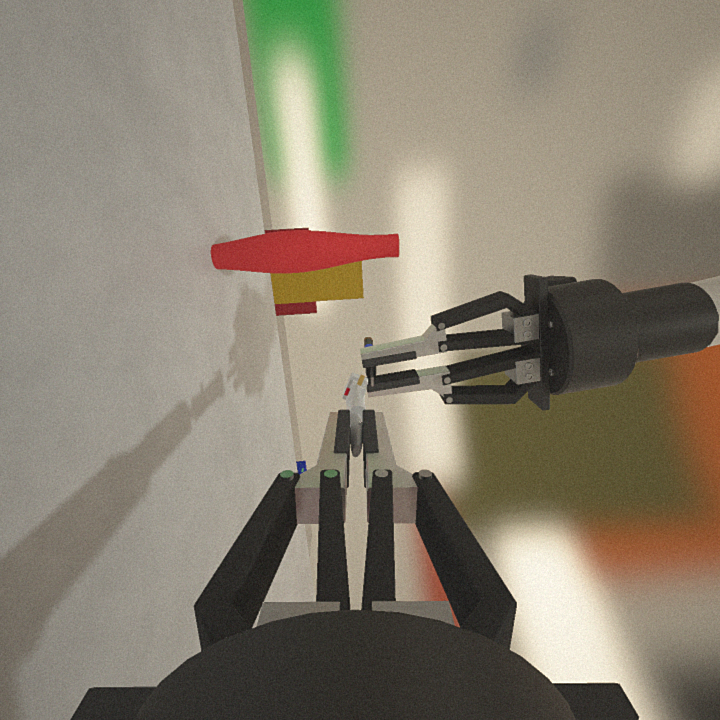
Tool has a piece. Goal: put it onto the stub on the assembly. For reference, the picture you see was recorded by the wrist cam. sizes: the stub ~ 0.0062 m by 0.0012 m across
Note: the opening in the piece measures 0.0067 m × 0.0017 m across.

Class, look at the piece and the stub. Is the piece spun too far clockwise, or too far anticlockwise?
clockwise
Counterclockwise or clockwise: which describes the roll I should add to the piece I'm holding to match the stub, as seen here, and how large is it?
Counterclockwise, 22°.
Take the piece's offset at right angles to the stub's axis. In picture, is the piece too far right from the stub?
No
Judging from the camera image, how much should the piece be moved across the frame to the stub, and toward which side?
11 mm toward the right
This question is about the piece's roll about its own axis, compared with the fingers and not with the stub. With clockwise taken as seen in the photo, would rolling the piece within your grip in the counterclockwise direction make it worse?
No
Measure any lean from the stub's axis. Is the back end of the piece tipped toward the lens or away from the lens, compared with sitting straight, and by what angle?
Toward the lens, 2°
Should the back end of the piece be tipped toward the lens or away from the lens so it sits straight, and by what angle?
Away from the lens, 2°
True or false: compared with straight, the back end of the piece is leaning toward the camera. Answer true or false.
true
